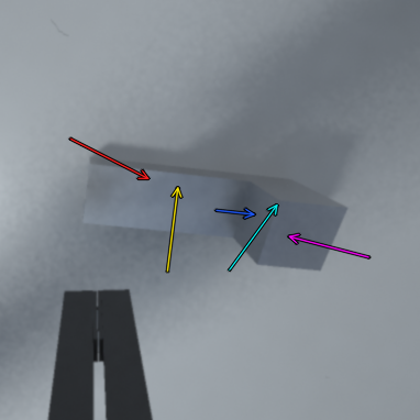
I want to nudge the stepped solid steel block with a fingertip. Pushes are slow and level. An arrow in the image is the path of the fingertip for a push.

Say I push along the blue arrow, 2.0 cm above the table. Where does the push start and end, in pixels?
From [216, 210] to [253, 214]

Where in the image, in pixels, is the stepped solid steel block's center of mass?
[218, 207]

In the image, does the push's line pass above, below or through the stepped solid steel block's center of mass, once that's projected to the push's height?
Through it

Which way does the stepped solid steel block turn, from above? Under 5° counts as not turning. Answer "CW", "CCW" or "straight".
straight
